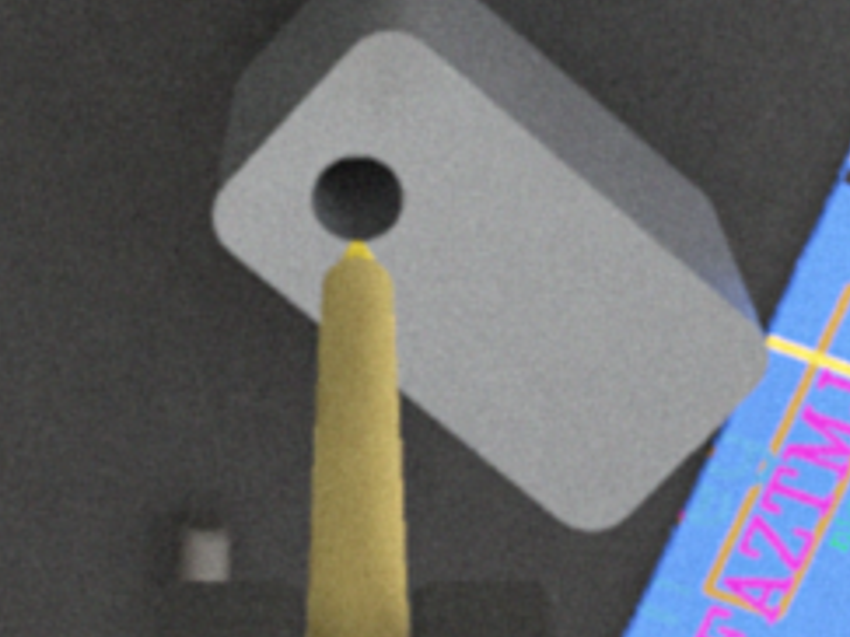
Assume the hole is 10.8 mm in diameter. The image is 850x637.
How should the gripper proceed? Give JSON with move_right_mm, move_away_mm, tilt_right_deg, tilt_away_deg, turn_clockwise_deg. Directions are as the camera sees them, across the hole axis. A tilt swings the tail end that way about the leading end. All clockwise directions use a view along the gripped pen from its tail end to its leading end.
{"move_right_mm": 0.0, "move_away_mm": 3.0, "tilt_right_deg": 0, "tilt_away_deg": 2, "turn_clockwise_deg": 0}
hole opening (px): (357, 199)
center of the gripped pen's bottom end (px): (357, 239)
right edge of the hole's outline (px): (404, 199)
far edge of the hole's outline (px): (357, 242)
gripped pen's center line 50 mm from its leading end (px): (357, 436)
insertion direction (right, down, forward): [0.00, -0.27, 0.96]
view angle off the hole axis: 20.7°
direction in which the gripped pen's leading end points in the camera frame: [0.00, -0.23, 0.97]
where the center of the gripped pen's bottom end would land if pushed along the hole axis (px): (358, 174)
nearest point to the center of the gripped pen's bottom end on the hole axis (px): (356, 265)
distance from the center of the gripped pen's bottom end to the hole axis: 3.0 mm
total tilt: 2.1°
